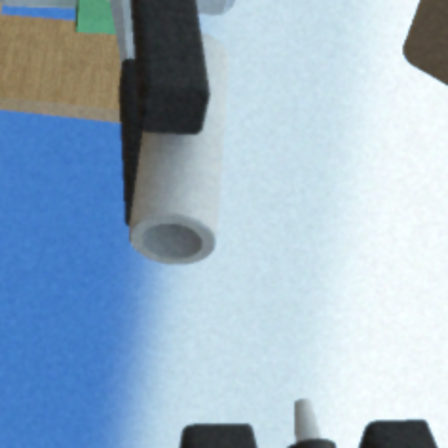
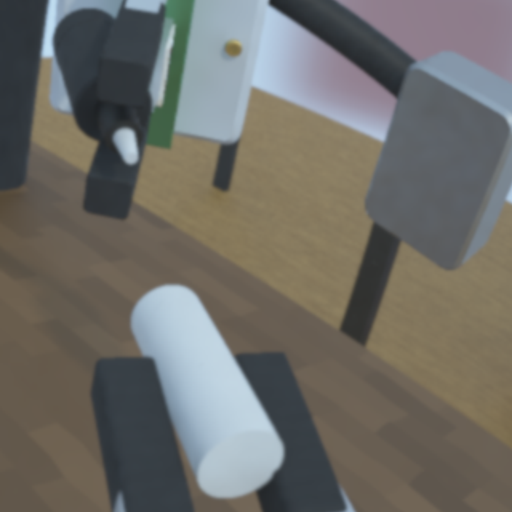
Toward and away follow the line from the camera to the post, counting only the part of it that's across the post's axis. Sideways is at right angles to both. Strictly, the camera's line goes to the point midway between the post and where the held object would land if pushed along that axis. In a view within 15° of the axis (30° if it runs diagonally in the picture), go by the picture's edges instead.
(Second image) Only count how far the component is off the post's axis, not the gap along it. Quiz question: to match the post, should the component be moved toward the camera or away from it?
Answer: Toward it

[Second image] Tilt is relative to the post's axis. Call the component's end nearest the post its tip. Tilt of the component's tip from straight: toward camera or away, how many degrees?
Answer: Away, 9°

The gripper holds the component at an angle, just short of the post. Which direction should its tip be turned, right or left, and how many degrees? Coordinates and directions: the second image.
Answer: Right, 7 degrees

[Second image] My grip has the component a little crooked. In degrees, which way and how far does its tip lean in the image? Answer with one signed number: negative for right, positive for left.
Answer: 7°
